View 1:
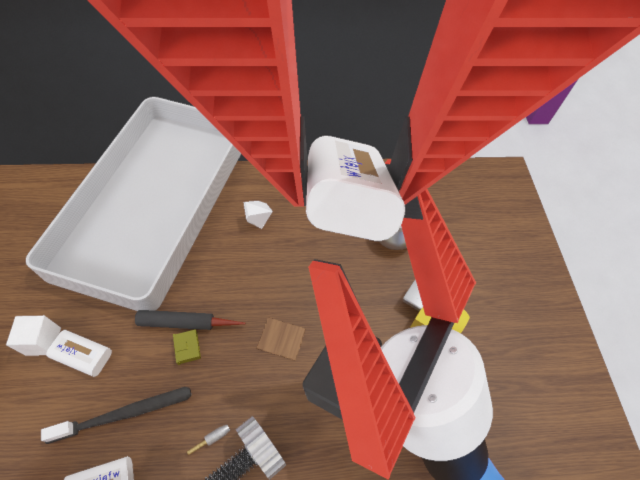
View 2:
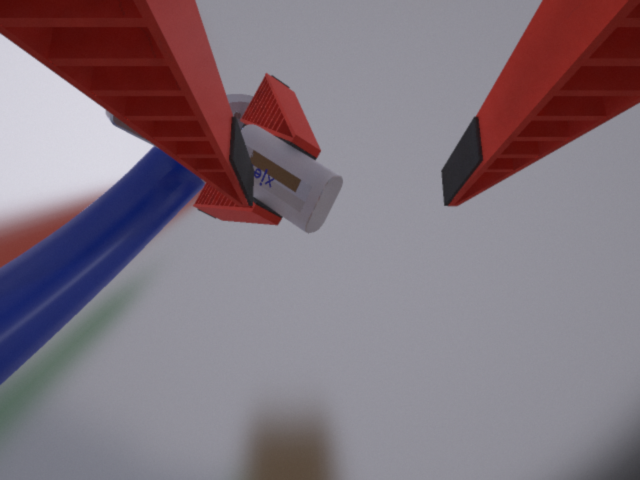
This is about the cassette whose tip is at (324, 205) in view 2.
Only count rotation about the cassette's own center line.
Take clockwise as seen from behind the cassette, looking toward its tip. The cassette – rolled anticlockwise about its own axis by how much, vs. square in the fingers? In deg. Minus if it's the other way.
-13.4
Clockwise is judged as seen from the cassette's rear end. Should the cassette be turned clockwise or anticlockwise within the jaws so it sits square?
Anticlockwise
